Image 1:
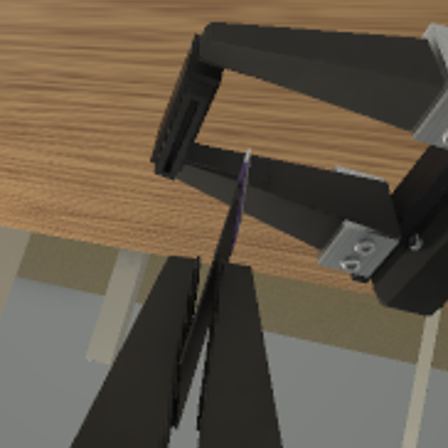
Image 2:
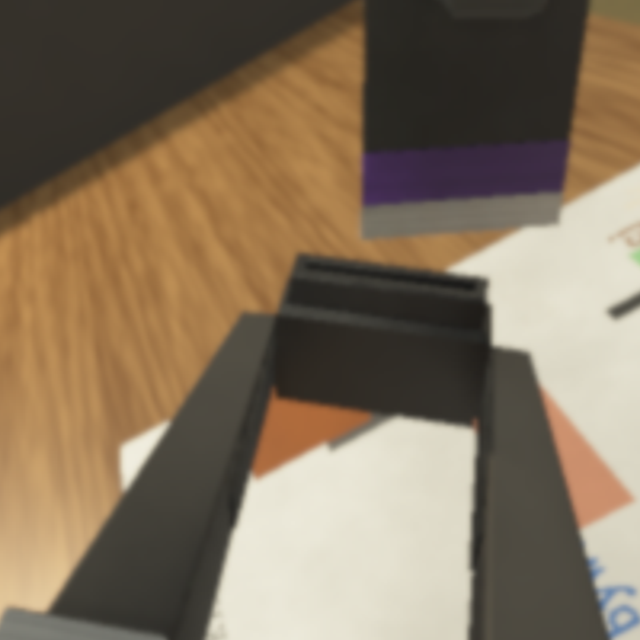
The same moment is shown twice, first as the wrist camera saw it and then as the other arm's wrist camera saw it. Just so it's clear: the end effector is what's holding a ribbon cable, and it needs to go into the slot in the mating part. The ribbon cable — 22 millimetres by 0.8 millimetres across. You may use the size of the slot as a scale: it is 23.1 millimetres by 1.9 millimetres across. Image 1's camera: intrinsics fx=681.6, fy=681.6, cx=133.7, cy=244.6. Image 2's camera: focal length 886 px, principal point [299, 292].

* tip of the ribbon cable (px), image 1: [244, 187]
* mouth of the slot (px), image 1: [179, 139]
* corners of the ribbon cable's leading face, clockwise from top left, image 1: [247, 149], [251, 150], [241, 222], [238, 221]
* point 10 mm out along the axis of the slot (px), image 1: [173, 165]
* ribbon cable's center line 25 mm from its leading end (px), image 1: [217, 273]
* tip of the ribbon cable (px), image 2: [460, 231]
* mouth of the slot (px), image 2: [389, 274]
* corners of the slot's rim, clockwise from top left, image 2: [307, 259], [475, 282], [474, 290], [305, 267]
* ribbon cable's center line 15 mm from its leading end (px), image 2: [470, 99]
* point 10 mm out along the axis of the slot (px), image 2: [396, 213]
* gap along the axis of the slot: 19 mm
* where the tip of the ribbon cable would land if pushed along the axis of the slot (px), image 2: [438, 356]
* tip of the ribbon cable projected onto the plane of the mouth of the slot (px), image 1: [250, 136]

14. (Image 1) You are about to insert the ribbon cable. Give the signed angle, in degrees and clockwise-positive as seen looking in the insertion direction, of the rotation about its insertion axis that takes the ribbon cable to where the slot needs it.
+16°

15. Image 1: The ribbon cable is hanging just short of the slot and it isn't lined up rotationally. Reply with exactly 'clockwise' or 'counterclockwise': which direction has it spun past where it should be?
counterclockwise

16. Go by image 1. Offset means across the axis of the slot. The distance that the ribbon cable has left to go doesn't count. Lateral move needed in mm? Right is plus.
-16 mm

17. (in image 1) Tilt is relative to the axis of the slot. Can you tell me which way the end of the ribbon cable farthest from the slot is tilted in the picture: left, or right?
Left

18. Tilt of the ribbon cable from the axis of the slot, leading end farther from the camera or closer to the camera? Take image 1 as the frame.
closer

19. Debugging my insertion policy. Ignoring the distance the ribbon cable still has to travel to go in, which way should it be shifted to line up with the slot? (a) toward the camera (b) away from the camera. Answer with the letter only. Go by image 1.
b

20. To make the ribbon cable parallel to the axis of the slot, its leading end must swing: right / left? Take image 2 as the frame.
left
